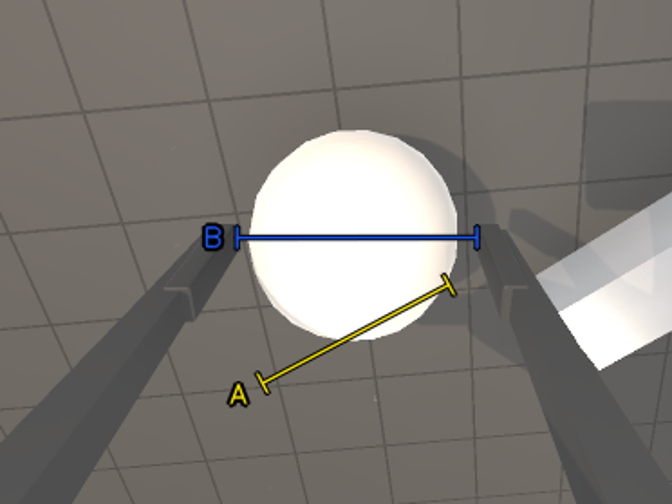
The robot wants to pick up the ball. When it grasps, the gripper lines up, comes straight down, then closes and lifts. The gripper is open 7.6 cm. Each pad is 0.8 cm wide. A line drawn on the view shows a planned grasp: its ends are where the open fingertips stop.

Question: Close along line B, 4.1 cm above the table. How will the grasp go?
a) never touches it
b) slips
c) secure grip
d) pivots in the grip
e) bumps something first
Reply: c
